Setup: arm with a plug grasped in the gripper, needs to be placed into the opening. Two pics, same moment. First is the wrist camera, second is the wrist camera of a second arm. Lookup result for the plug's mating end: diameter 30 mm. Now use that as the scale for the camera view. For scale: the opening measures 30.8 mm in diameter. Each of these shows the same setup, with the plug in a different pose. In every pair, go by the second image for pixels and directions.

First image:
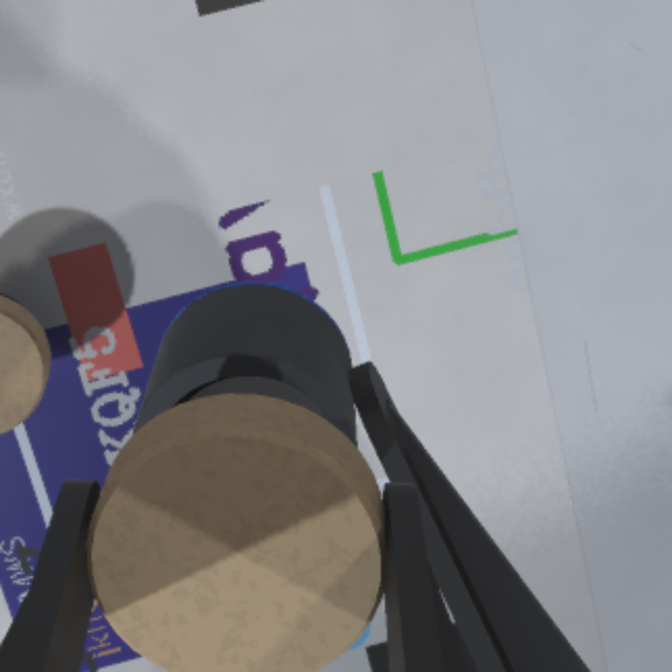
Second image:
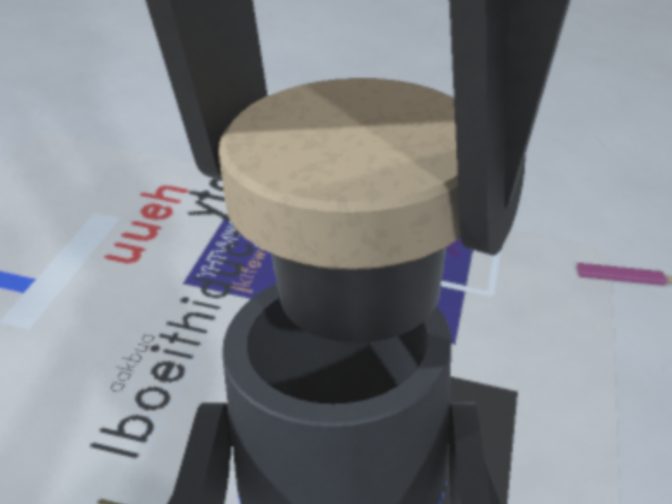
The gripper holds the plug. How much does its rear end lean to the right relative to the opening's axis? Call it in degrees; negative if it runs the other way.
-1
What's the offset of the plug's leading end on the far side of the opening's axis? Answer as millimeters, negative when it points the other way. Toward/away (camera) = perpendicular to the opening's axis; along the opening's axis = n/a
+3.9
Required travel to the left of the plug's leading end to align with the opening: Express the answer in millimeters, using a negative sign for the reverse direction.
+4.0
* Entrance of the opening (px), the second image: (337, 337)
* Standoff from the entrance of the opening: 7.1 mm

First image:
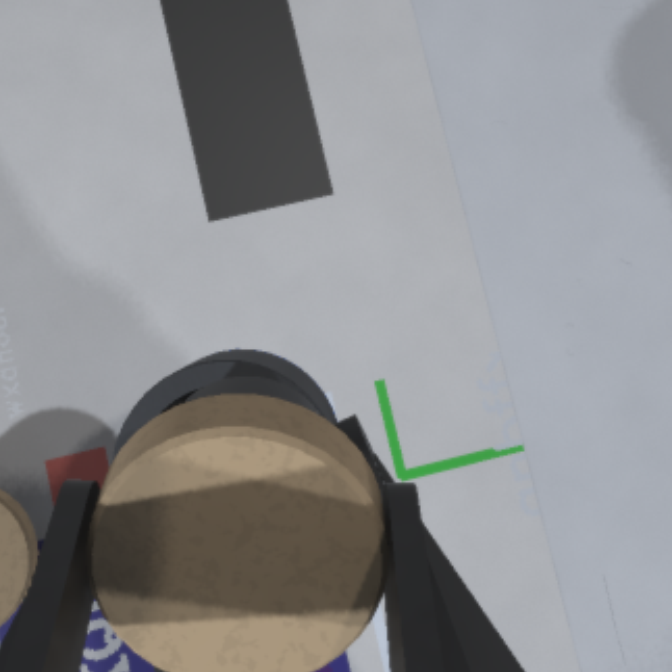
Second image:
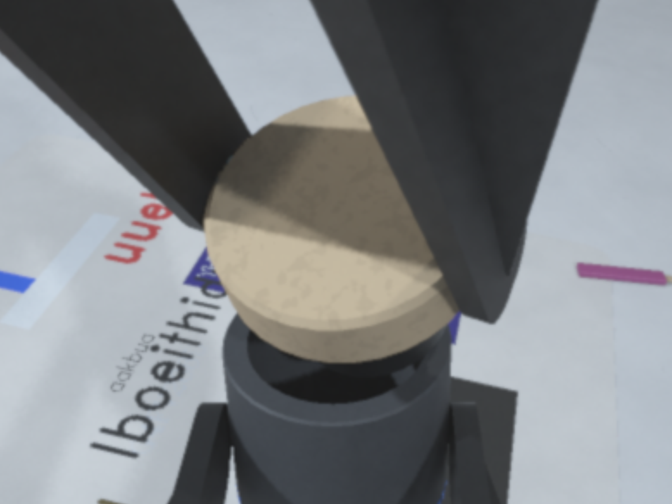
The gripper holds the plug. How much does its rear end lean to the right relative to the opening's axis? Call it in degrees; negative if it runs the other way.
-8
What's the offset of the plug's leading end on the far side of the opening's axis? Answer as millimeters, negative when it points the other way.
+2.6
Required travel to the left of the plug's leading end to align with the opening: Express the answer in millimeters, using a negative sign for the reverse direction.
+6.0
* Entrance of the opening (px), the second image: (337, 337)
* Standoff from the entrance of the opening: 5.3 mm

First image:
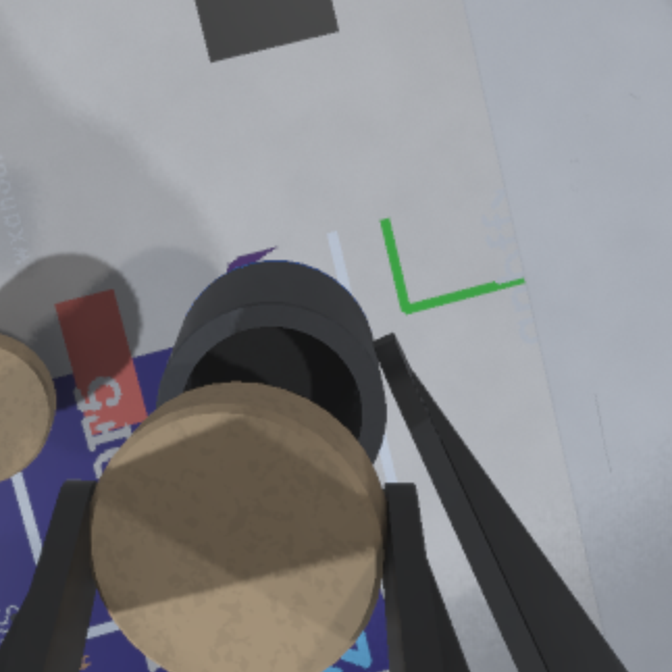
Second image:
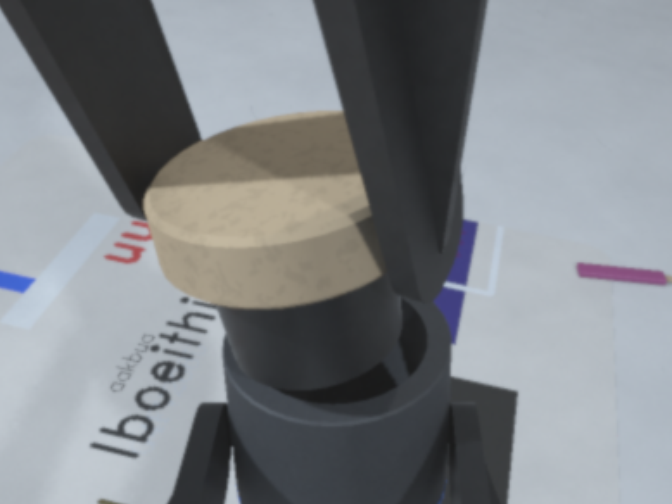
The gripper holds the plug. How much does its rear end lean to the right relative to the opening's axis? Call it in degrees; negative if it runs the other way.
-7
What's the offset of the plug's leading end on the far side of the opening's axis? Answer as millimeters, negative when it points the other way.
-5.9
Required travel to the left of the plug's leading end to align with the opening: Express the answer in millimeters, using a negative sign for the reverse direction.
-3.2
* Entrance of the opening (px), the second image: (337, 337)
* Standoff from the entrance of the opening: 6.3 mm

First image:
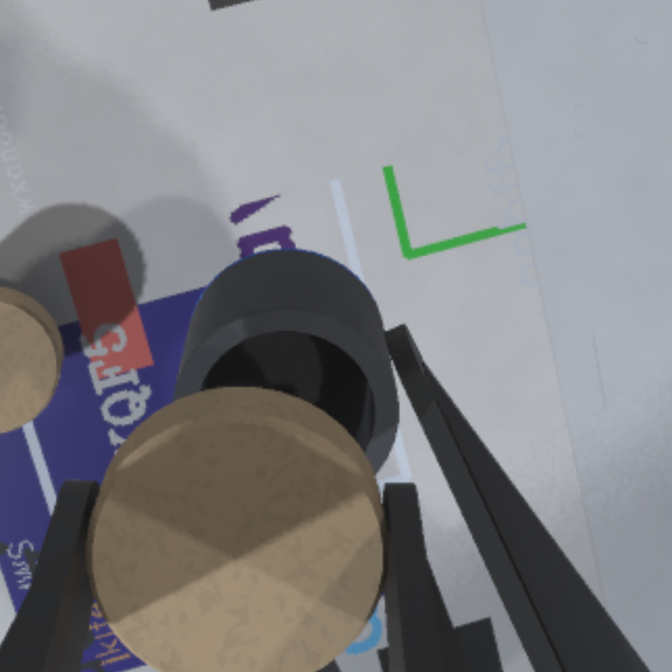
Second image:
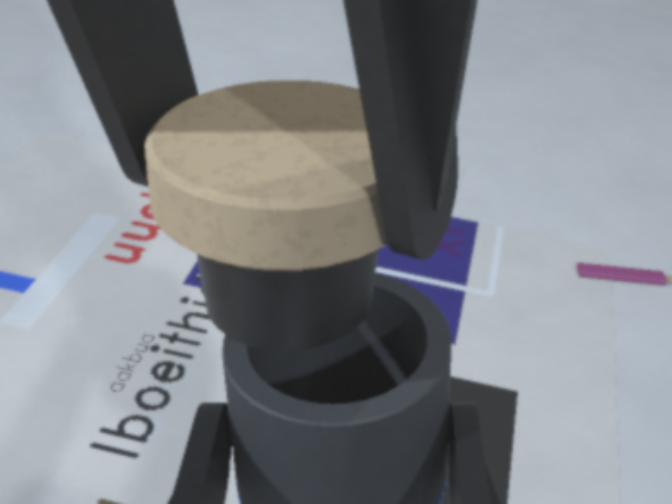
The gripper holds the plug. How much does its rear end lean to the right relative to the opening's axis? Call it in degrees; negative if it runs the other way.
+2
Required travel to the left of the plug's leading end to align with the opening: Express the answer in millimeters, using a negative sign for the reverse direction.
-7.8
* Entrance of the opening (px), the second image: (337, 337)
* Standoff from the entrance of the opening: 9.1 mm

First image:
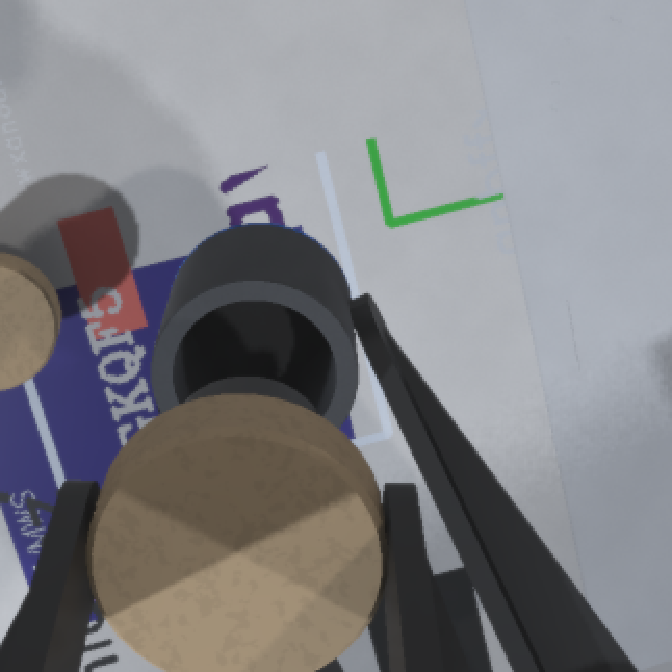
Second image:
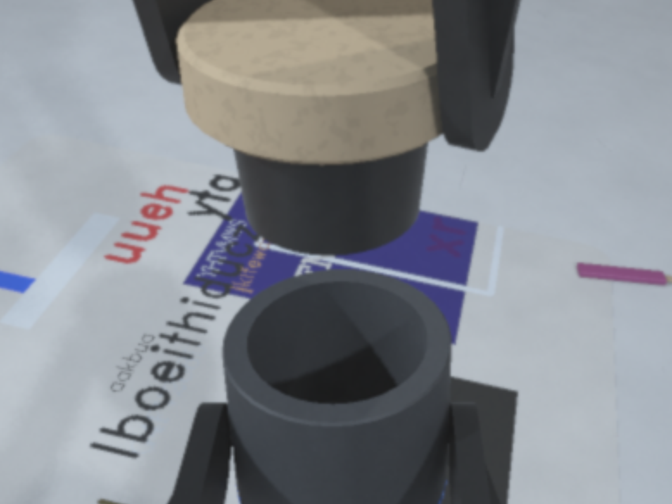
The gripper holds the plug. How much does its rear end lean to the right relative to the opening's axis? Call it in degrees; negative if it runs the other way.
0
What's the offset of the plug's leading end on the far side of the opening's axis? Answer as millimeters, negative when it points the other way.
0.0
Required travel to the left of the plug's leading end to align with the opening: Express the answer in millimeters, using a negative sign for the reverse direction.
0.0
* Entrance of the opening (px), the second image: (337, 337)
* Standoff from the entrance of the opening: 27.1 mm
